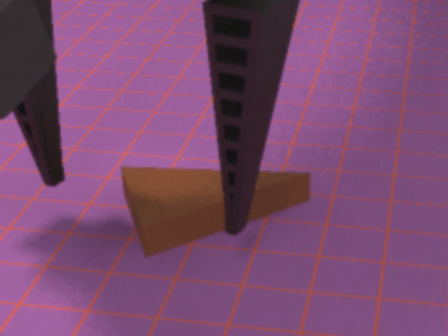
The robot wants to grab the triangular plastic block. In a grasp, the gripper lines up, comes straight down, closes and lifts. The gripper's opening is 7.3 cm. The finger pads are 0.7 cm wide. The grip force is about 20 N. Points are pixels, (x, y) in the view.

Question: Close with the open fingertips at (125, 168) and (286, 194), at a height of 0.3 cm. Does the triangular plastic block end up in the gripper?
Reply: No.
